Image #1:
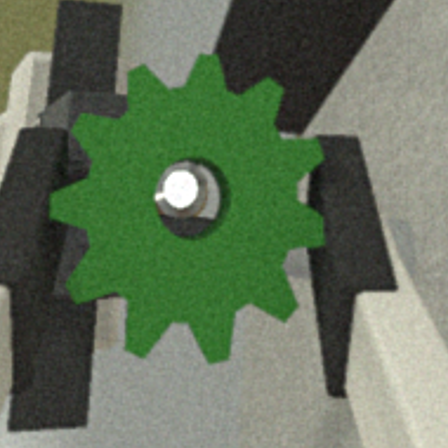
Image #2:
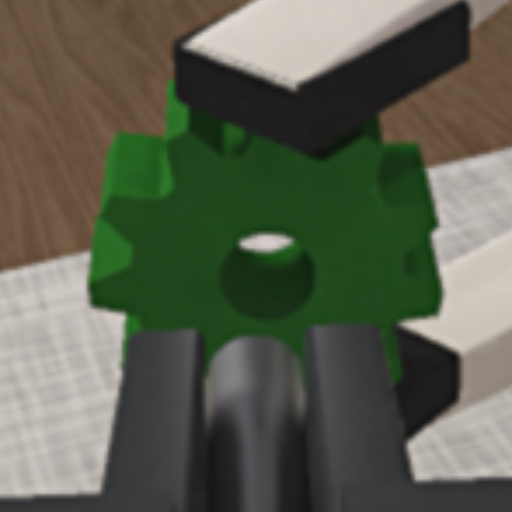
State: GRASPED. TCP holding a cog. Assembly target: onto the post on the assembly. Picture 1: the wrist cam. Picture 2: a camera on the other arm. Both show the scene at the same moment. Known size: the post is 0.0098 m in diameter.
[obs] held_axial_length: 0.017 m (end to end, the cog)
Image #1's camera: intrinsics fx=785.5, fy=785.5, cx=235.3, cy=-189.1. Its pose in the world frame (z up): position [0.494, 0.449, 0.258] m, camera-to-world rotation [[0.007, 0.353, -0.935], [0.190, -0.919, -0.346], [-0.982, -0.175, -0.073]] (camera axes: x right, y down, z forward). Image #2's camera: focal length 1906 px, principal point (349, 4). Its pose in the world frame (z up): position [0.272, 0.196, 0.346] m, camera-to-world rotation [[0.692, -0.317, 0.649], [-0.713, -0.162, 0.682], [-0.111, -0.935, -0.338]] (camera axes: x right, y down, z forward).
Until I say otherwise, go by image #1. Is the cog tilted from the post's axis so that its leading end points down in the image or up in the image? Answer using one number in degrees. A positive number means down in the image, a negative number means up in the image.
0

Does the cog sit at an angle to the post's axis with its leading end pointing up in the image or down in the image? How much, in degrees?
0 deg

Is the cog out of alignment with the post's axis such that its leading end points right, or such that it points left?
left

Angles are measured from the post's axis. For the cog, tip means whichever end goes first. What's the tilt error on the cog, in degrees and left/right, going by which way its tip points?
3° left

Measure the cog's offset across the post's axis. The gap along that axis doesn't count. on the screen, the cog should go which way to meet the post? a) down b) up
b

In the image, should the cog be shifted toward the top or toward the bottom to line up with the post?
Toward the top
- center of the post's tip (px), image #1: (180, 188)
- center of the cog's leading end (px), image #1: (185, 198)
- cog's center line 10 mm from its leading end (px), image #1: (190, 197)
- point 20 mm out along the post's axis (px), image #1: (181, 186)
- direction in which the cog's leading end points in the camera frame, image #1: [-0.12, 0.45, 0.89]
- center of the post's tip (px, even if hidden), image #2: (255, 365)
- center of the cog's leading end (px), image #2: (267, 278)
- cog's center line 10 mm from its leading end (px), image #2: (265, 236)
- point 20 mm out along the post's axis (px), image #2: (252, 263)
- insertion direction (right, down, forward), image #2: [0.06, 0.40, -0.91]
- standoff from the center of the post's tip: 1.80 cm
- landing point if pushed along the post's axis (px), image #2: (271, 370)
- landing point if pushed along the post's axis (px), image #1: (184, 198)

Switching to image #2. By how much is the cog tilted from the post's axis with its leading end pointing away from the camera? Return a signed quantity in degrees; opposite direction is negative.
-3

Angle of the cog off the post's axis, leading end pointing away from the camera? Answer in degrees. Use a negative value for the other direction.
-3

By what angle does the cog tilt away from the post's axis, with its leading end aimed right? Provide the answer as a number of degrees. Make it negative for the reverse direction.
0
